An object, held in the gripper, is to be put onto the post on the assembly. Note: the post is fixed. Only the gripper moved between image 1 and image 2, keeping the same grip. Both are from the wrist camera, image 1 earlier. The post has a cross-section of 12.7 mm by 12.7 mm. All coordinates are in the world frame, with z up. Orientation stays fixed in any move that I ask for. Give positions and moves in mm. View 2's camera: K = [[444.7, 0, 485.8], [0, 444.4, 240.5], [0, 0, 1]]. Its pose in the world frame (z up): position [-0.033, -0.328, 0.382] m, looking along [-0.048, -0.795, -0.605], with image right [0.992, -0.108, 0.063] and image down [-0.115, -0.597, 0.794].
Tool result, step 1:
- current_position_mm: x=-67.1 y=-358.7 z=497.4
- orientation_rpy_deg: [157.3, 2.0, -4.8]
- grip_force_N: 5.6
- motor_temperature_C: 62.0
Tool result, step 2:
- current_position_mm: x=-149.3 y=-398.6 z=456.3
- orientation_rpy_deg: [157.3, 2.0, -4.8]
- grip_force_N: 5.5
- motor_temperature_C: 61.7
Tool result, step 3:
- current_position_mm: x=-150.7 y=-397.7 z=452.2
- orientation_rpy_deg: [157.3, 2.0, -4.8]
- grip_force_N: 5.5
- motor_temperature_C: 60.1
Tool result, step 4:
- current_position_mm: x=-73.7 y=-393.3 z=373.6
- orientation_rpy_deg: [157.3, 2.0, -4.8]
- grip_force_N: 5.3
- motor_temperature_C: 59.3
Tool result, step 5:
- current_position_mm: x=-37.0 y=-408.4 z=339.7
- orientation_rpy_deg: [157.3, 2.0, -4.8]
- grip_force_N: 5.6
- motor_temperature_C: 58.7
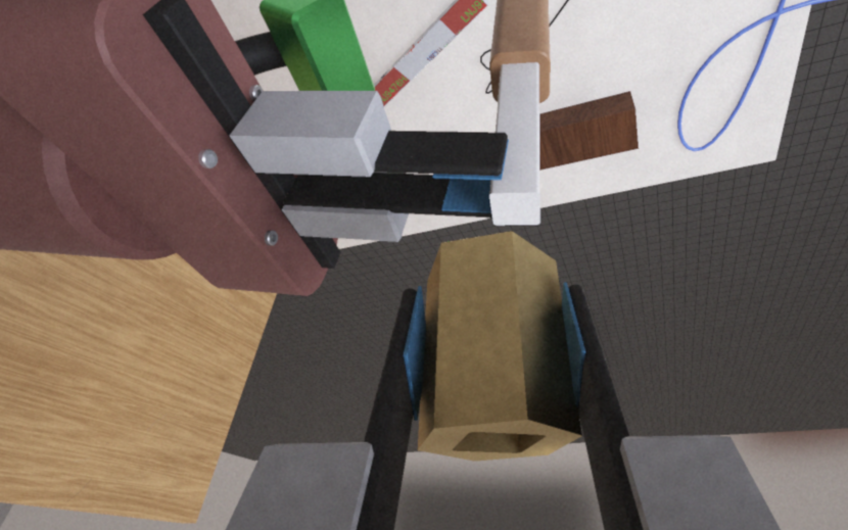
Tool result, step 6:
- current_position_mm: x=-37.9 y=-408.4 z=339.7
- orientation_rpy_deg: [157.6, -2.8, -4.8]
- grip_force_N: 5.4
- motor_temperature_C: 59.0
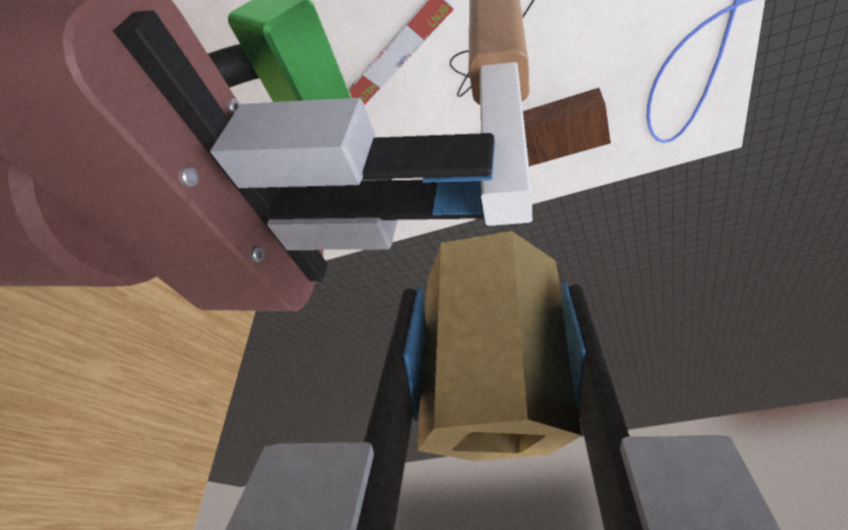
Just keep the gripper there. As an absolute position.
x=-37.9 y=-408.4 z=339.7
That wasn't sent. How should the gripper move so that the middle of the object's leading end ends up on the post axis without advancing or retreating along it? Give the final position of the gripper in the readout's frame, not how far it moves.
x=-33.5 y=-416.6 z=339.9
